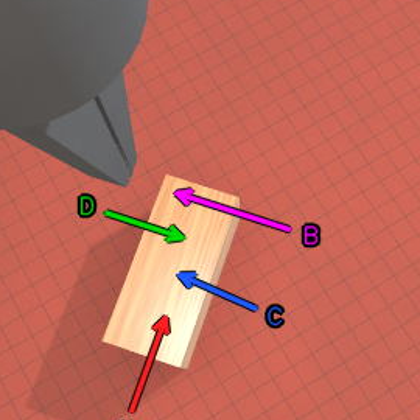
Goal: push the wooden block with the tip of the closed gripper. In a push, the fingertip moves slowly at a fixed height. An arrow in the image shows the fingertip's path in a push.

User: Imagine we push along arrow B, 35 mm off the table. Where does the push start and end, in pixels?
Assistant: From (288, 229) to (177, 193)

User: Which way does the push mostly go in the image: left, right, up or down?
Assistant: left

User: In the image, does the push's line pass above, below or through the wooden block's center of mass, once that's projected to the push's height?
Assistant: Above it

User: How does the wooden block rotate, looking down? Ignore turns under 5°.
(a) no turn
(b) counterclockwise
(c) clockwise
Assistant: b
